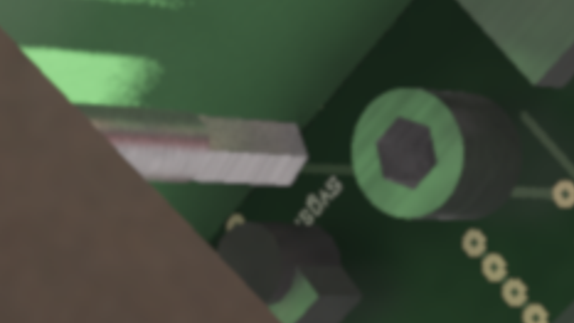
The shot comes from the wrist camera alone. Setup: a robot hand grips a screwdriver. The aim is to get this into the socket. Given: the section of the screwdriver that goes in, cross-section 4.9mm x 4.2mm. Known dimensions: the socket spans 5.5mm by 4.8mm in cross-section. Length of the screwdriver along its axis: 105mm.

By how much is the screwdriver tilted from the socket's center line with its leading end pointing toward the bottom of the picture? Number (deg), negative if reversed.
0

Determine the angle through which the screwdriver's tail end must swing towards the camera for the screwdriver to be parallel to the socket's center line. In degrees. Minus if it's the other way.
0

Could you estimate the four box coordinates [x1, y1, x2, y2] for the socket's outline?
[376, 117, 436, 188]

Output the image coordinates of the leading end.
[281, 152]

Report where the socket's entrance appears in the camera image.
[406, 152]

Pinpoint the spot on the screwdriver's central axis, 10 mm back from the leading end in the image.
[181, 146]

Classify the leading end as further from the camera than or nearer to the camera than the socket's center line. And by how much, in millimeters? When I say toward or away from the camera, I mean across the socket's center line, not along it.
further, 0.7 mm

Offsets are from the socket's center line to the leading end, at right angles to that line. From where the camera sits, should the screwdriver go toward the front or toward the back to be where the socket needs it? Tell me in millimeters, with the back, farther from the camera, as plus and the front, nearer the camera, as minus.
-0.7 mm

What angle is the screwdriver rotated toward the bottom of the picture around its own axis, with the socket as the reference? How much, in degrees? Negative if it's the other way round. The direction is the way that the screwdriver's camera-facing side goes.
-9

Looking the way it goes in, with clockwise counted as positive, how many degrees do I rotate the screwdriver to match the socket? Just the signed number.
+9

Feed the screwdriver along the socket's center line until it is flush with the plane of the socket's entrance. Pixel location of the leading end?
[398, 159]
